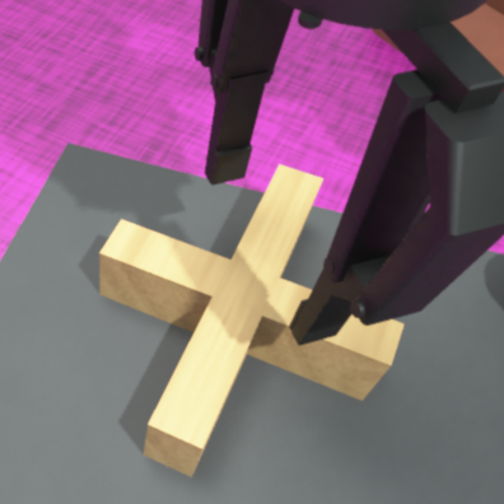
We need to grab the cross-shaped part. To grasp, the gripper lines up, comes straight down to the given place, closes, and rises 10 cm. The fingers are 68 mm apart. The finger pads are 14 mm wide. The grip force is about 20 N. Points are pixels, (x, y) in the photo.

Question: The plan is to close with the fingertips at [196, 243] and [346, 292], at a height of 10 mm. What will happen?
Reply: It's held firmly, and lifts cleanly.
